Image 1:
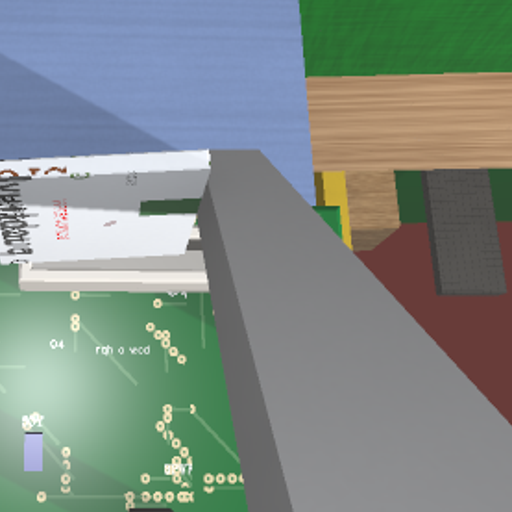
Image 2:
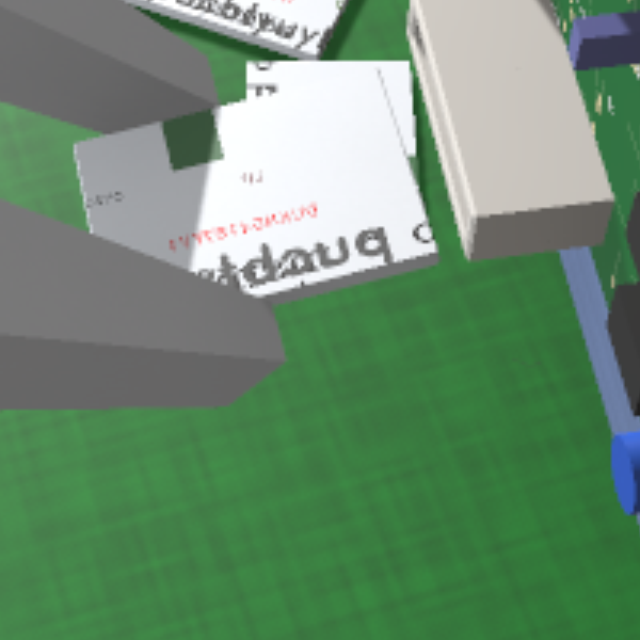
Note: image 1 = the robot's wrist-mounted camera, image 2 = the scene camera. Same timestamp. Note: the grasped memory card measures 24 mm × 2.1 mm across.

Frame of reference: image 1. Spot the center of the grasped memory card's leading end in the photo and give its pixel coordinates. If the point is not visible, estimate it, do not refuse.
[92, 251]
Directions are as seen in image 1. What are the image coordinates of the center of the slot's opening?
[128, 252]
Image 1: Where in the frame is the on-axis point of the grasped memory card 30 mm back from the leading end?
[92, 171]
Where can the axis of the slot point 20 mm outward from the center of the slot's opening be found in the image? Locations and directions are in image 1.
[143, 229]
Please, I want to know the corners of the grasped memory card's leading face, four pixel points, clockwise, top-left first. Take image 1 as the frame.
[1, 248], [182, 238], [184, 254], [1, 264]
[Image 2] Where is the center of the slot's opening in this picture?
[437, 119]
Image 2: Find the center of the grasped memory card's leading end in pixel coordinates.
[408, 162]
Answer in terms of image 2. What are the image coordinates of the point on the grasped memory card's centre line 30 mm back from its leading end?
[112, 236]
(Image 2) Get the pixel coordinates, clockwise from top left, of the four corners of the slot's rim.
[412, 8], [467, 212], [463, 237], [410, 33]
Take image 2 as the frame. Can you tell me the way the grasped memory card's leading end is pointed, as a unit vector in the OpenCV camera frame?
[0.97, -0.24, 0.02]
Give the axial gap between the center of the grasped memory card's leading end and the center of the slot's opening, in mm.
4.0 mm
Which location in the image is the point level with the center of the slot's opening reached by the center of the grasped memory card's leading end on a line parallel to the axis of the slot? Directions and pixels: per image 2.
[448, 157]
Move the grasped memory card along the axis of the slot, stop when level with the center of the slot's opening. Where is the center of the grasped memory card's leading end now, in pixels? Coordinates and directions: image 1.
[90, 255]
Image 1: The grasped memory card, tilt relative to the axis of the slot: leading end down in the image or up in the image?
down
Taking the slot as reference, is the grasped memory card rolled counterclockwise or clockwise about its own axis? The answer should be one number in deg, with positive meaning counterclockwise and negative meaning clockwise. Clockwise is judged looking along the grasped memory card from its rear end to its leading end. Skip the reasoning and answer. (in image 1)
3
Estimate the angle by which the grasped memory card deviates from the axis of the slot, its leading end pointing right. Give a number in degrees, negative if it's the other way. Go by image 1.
3
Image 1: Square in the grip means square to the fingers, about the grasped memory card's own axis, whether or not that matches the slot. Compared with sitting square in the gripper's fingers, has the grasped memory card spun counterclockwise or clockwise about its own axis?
counterclockwise
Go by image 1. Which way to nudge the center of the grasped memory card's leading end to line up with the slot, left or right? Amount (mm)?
right, 5.1 mm
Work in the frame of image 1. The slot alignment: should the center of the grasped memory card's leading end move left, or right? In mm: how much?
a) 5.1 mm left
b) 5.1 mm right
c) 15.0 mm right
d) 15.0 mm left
b
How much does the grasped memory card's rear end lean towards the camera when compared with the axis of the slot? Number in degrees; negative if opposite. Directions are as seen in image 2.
-5
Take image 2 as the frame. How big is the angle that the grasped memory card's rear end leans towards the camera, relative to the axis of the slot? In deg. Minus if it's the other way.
-5
